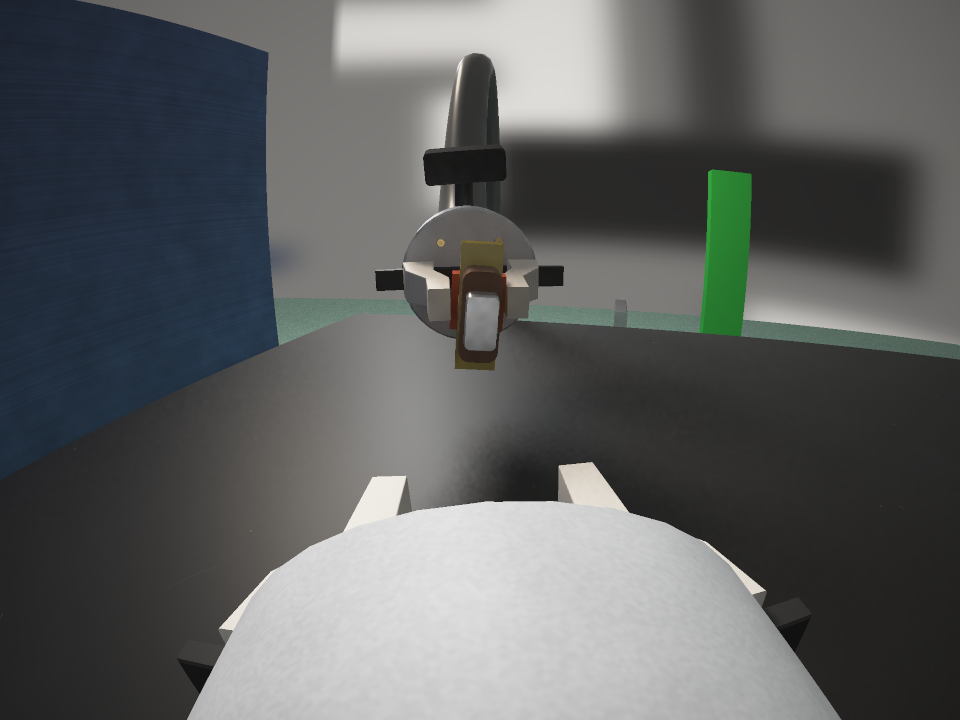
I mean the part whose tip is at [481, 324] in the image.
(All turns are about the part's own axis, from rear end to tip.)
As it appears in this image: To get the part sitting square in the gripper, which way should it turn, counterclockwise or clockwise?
Counterclockwise

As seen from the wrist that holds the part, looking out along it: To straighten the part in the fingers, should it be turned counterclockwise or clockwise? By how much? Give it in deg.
4 degrees clockwise

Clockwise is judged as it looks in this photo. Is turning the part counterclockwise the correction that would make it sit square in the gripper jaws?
Yes

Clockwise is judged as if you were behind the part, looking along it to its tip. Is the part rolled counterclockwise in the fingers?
Yes
